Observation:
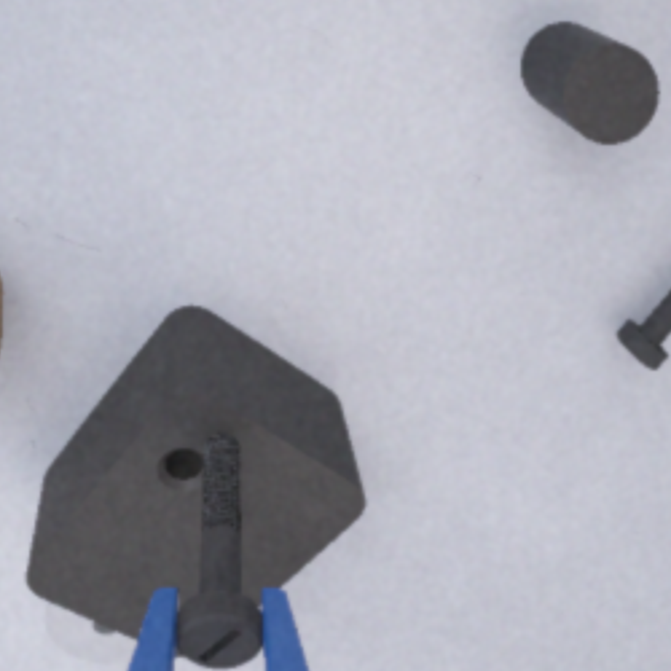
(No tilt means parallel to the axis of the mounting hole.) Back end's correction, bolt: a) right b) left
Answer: a

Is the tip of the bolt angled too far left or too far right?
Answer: Too far right

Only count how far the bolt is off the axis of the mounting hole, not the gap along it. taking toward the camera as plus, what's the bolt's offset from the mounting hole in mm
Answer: +6.4 mm

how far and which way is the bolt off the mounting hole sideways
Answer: 8.7 mm right
